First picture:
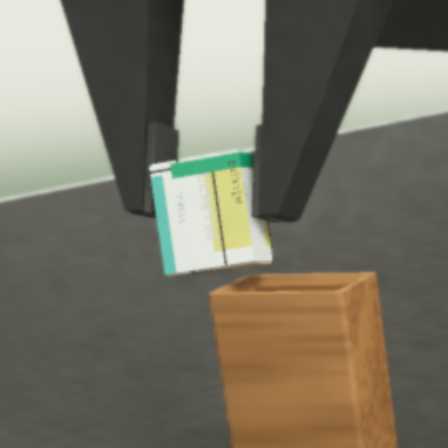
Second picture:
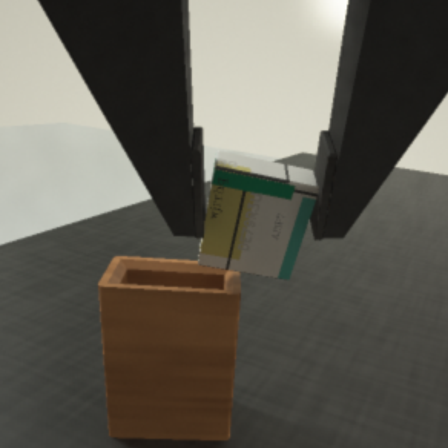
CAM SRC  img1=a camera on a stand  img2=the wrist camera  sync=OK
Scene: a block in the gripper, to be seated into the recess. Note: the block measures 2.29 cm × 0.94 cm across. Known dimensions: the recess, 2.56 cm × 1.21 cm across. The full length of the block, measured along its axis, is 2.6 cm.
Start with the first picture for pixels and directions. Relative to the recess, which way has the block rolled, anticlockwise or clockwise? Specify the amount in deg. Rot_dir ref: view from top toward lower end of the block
0°
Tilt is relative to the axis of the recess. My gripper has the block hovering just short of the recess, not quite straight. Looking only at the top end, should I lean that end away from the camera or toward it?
Toward the camera.
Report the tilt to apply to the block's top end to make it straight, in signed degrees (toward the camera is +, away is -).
+15°
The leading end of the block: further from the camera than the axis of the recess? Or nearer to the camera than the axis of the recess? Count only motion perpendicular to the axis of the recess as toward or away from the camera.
further
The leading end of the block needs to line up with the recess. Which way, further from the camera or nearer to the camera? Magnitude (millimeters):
7 mm nearer
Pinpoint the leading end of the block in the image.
[220, 270]
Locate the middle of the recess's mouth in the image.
[293, 283]
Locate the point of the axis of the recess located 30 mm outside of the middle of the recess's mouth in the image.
[275, 152]
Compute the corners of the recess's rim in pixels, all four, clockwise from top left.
[229, 290], [254, 278], [355, 276], [333, 288]
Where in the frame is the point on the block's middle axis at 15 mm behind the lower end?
[210, 204]
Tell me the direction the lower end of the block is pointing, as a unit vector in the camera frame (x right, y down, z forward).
[0.13, 0.99, 0.04]
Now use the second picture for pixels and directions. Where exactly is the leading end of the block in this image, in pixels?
[243, 263]
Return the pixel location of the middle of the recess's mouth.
[174, 273]
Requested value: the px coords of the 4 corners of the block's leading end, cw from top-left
[202, 246], [284, 261], [286, 280], [199, 265]
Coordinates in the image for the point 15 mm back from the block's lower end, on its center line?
[256, 211]
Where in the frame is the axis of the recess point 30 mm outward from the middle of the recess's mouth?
[175, 149]
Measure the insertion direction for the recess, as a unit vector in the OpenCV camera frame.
[-0.09, 0.89, 0.46]
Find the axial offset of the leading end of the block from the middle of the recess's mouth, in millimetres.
4
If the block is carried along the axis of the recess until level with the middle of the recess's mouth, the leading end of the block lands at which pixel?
[242, 276]
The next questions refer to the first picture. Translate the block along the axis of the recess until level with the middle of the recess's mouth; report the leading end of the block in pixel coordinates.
[222, 285]
